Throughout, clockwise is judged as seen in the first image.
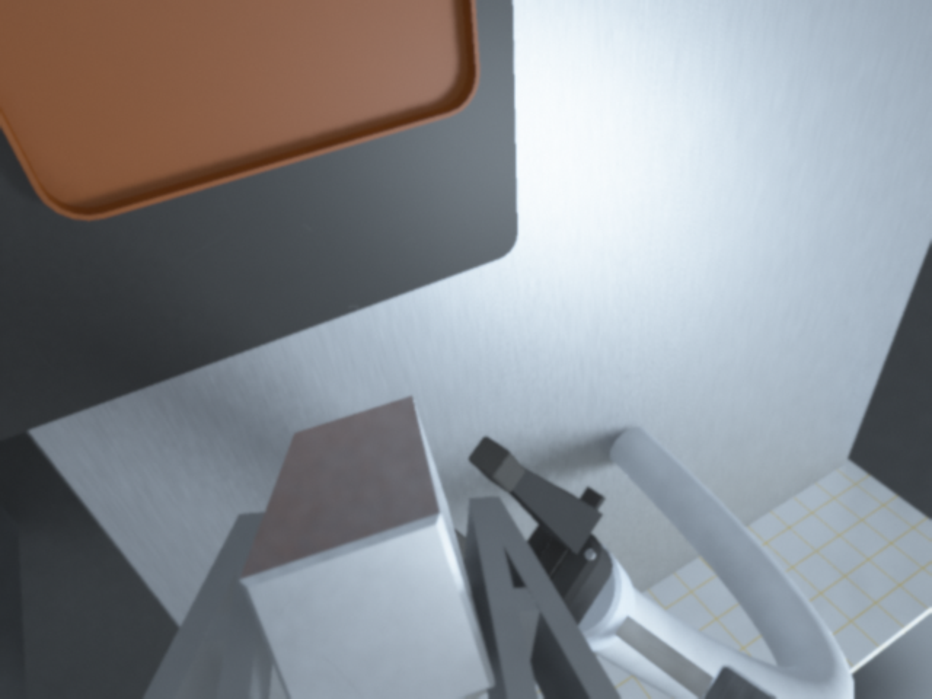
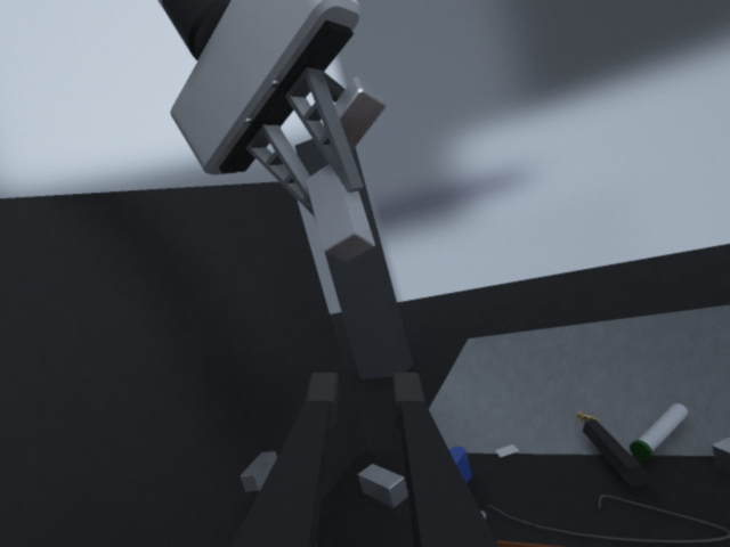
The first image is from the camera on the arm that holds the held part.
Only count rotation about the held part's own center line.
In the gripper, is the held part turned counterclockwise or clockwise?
counterclockwise
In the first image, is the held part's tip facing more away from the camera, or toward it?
away
